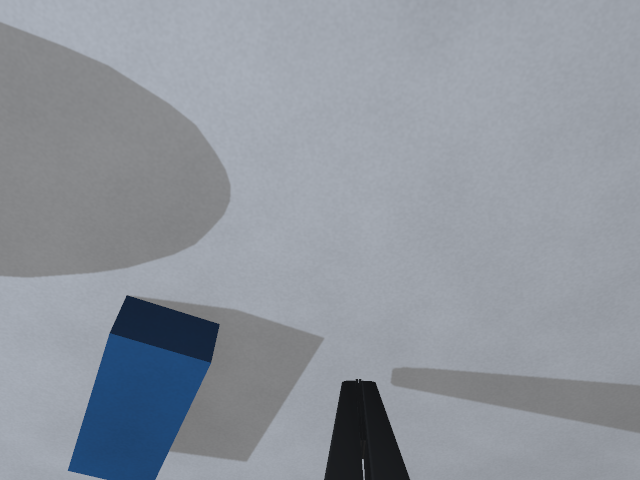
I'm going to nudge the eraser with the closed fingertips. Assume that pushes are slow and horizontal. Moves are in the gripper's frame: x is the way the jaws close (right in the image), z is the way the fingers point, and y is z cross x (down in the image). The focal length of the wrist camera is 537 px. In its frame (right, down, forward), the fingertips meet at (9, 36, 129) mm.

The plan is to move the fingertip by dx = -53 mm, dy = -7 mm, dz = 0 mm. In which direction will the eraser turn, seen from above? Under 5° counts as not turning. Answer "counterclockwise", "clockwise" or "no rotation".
counterclockwise
